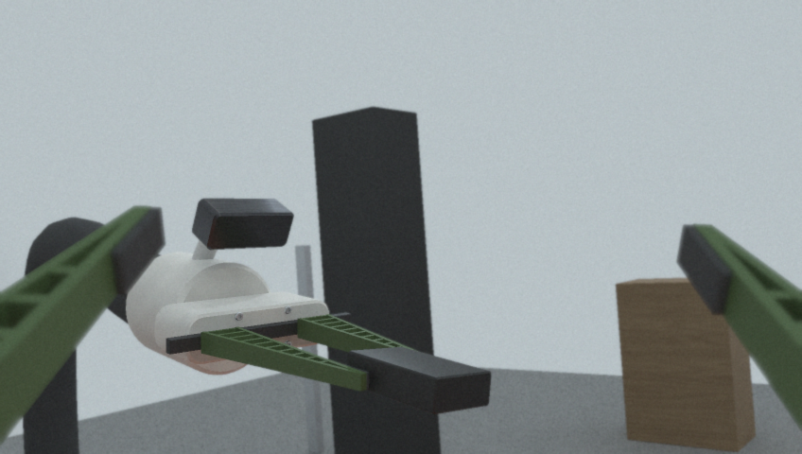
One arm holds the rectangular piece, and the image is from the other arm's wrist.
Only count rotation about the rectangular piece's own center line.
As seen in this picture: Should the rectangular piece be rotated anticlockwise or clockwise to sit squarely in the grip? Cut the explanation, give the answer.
anticlockwise
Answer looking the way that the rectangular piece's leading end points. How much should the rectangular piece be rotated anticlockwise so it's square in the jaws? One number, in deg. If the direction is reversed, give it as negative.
-5
